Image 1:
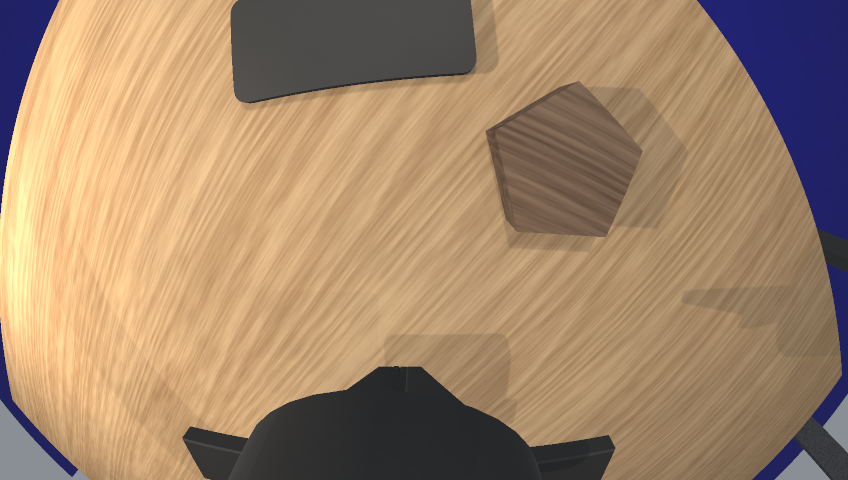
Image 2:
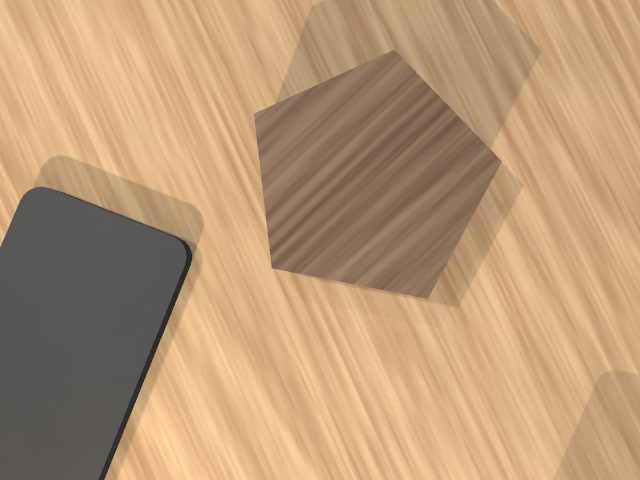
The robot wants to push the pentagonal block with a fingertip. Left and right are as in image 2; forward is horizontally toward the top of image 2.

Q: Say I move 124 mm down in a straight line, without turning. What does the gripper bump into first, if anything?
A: The table
